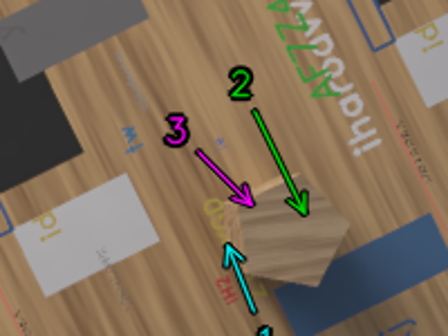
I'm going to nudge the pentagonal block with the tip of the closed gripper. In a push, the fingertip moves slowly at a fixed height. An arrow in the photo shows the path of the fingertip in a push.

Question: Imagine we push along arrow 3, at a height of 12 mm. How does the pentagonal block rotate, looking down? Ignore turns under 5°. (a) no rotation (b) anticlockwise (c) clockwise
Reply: a
